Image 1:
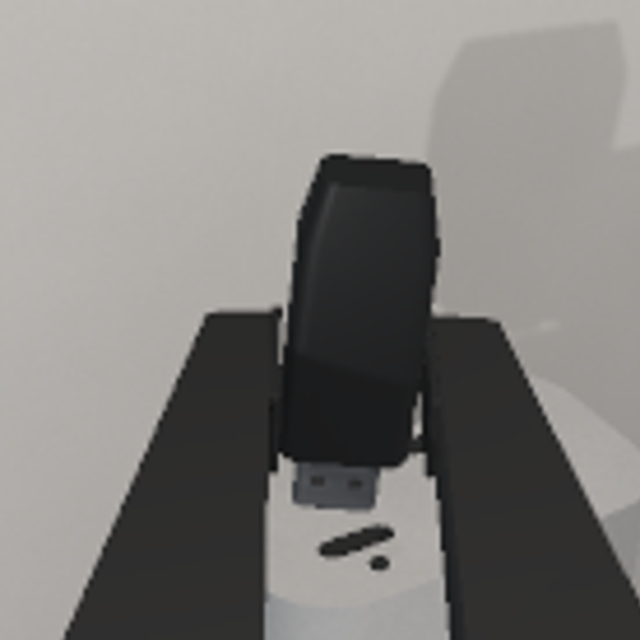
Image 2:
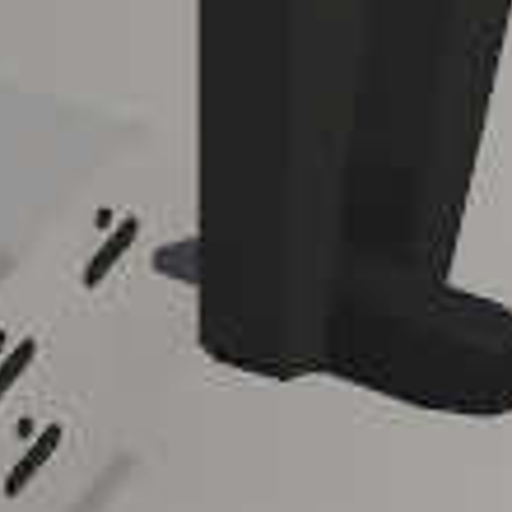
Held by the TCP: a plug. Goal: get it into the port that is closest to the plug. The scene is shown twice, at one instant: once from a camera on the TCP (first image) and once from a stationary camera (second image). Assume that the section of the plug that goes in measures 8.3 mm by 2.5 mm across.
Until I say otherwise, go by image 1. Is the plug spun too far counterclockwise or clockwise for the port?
Clockwise

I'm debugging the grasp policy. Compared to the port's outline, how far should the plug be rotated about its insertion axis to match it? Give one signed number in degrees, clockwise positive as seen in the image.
-32°

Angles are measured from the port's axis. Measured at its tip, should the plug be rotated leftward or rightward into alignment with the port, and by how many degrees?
Rightward, 2°

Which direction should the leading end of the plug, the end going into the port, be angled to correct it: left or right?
right

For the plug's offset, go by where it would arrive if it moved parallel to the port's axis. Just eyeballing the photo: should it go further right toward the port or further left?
It should go further right.

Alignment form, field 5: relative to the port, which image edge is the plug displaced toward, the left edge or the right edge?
Left edge

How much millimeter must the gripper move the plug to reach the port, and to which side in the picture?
3 mm to the right

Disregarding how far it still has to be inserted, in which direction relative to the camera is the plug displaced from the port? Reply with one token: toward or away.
toward

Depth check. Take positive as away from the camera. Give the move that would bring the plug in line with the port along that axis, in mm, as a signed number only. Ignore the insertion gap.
+1

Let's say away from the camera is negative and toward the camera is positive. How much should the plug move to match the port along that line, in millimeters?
-1 mm
